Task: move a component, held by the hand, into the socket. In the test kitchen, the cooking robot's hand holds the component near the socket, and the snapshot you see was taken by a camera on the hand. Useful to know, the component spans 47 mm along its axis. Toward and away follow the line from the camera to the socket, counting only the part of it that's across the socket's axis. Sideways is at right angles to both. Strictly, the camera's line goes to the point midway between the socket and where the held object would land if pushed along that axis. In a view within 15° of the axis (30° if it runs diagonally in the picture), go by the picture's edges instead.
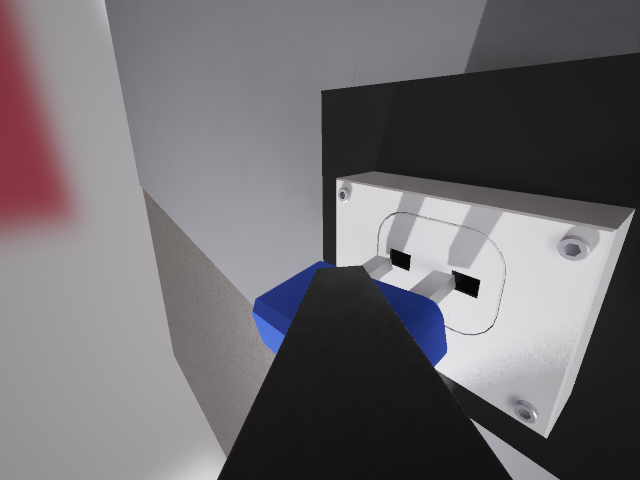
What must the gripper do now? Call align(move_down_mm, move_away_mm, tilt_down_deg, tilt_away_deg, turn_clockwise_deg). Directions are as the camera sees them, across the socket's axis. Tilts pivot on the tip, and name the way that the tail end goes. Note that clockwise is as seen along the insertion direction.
align(2.9, -3.1, -7, -7, 7)
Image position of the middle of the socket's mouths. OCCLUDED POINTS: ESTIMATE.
(429, 270)
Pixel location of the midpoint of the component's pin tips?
(412, 268)
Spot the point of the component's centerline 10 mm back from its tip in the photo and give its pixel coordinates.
(393, 284)
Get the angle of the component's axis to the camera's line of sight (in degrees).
48
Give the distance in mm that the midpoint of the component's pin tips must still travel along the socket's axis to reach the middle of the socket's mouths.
2.4 mm
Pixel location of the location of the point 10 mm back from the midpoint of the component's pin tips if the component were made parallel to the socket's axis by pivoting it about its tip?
(393, 279)
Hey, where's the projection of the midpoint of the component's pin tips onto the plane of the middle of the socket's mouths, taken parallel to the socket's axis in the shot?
(417, 266)
